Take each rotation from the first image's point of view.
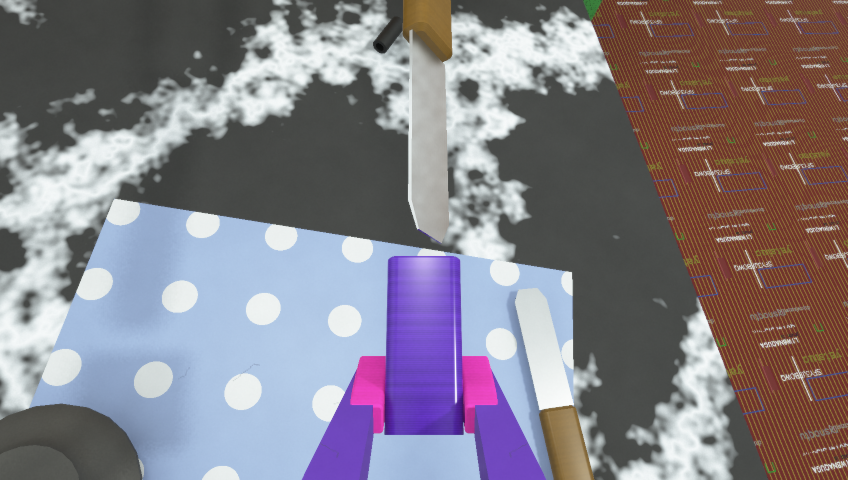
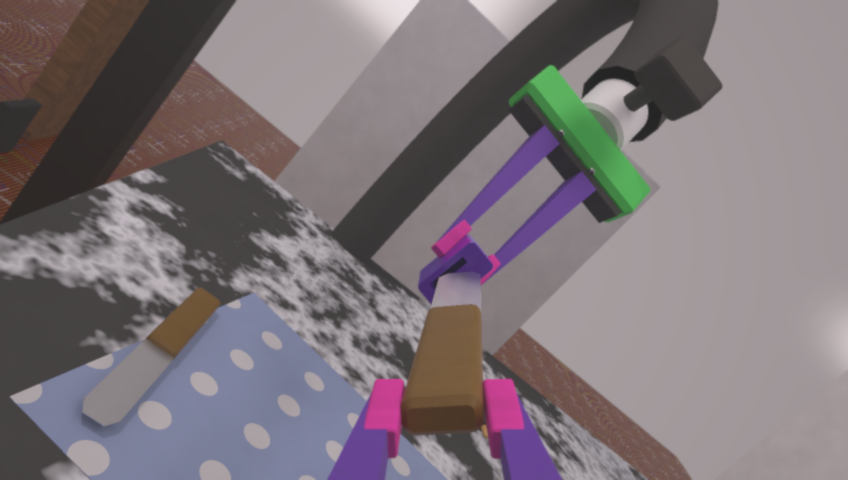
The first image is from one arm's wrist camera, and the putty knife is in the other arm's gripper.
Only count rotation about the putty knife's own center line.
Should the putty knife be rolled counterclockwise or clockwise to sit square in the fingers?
counterclockwise
